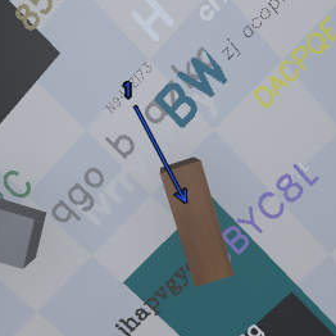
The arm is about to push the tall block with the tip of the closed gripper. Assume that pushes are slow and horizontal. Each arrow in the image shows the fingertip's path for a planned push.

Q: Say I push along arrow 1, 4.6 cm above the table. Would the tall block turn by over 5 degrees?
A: No
